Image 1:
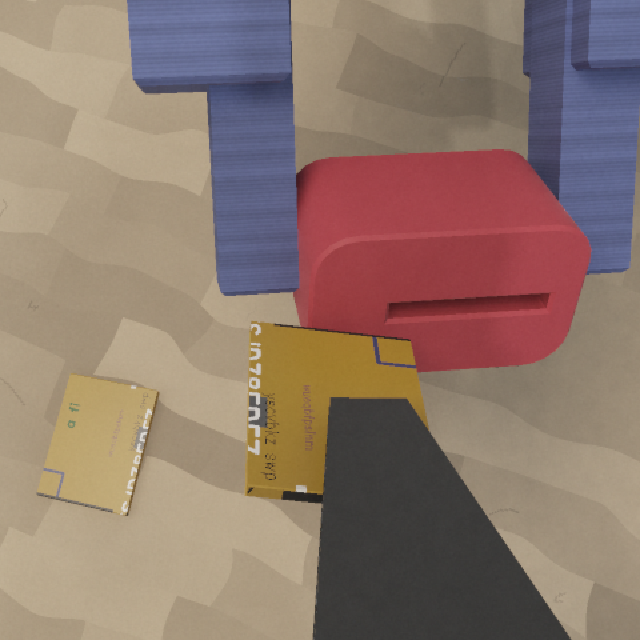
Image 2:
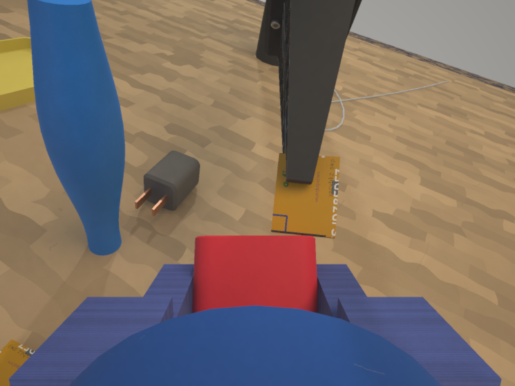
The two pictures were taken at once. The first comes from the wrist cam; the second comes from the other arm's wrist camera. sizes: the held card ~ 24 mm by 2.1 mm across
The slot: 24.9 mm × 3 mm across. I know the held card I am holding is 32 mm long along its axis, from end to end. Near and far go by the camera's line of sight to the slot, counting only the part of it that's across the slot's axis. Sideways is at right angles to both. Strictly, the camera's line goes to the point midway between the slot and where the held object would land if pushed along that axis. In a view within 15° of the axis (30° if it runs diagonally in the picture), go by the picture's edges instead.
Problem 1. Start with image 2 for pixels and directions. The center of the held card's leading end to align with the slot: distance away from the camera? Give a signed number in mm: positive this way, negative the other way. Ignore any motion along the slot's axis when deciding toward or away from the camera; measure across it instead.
-3
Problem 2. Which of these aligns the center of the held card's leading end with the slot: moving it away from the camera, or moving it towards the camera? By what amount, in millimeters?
Towards, 3 mm
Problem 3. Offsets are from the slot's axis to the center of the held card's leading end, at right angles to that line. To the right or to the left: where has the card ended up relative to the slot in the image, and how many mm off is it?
To the right, 22 mm
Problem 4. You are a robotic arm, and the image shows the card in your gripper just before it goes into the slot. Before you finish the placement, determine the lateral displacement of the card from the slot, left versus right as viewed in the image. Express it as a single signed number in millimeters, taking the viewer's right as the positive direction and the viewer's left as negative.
+22 mm
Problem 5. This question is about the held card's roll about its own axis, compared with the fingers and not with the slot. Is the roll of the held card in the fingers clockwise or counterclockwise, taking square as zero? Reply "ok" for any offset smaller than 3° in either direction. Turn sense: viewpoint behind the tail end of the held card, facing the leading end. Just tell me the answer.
Clockwise
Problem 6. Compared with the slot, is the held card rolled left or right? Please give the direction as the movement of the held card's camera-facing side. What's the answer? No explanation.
Left
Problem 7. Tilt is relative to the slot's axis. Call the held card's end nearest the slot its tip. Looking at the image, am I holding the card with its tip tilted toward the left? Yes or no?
Yes
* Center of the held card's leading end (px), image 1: (329, 334)
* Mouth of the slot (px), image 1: (470, 308)
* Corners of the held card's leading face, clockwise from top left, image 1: (251, 319), (409, 338), (406, 349), (249, 331)
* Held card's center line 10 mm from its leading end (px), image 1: (333, 379)
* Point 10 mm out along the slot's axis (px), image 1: (491, 350)
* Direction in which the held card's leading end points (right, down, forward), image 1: [0.01, -0.62, 0.78]
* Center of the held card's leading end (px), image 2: (302, 235)
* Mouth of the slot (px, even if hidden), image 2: (245, 238)
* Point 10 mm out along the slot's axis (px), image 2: (245, 212)
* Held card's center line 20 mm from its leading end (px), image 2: (306, 184)
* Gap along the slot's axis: 2 mm
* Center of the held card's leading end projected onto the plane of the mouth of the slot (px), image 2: (302, 239)
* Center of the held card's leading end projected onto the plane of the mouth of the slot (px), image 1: (328, 328)
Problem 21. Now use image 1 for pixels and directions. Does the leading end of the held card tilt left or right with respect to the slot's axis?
Right
